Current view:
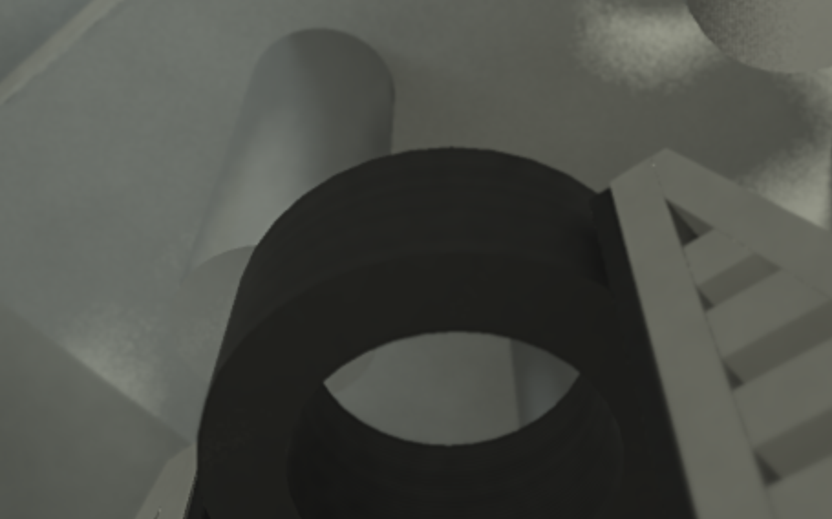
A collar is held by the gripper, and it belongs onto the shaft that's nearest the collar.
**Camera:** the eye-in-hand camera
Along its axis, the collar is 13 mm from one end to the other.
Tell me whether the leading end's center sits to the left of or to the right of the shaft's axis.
right
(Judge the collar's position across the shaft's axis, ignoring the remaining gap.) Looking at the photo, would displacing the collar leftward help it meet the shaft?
Yes
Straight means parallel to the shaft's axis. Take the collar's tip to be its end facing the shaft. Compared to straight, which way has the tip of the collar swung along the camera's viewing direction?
Away from the camera
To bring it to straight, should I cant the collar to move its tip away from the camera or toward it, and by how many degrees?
Tip toward the camera, 4.3°
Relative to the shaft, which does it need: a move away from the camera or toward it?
away
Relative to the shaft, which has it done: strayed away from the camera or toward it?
toward
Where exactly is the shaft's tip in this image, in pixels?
(275, 328)
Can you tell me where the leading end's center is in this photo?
(449, 335)
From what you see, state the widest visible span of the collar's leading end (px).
429
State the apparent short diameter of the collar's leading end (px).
350
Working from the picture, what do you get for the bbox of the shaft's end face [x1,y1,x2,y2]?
[170, 244, 380, 405]
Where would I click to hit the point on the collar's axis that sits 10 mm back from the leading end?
(453, 439)
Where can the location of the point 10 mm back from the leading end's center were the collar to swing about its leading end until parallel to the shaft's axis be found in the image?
(453, 447)
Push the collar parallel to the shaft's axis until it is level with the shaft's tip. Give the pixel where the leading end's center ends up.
(447, 243)
